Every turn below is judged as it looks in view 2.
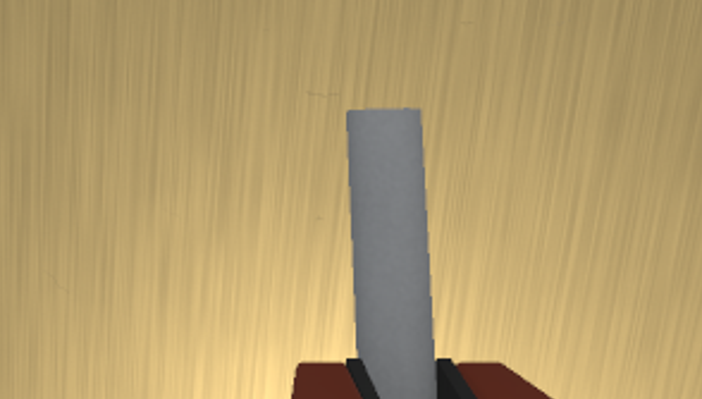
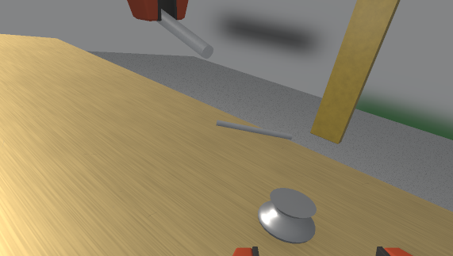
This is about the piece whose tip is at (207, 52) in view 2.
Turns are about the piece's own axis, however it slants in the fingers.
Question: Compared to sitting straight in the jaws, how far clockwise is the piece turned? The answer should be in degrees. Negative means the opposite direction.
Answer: 23.9
